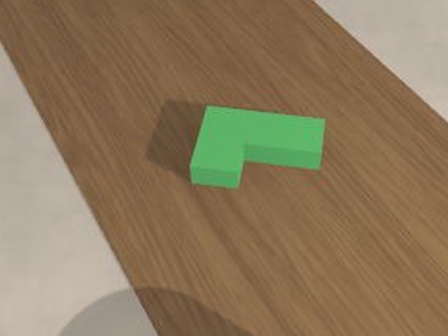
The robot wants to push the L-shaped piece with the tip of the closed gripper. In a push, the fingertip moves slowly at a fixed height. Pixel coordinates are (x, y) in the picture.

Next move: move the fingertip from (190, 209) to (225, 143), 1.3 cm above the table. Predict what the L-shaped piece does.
It slides, and turns clockwise by about 25° (seen from above).
